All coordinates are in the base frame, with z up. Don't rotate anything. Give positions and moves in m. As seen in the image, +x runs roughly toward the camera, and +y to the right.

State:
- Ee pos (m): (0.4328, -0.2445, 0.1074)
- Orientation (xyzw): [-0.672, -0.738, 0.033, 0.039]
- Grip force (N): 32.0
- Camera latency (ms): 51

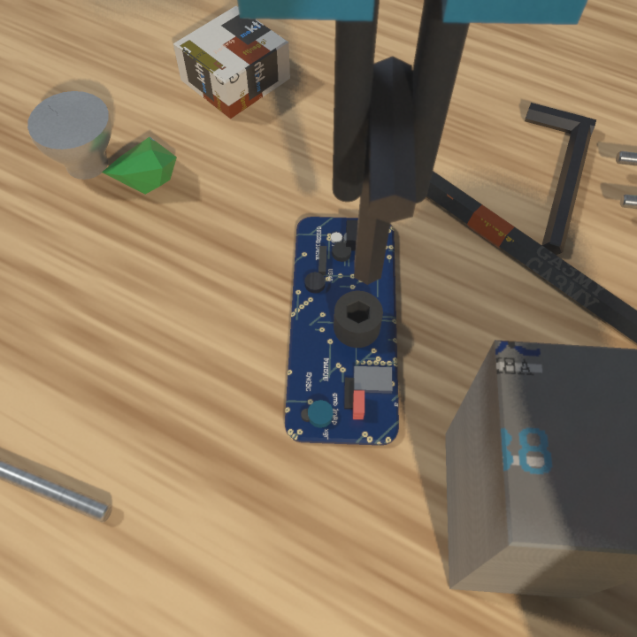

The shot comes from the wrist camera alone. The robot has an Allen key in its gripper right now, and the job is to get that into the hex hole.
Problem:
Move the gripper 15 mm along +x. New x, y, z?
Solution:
(0.4478, -0.2445, 0.1074)

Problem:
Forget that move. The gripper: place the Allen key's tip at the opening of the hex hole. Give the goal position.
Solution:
(0.4202, -0.2453, 0.0670)
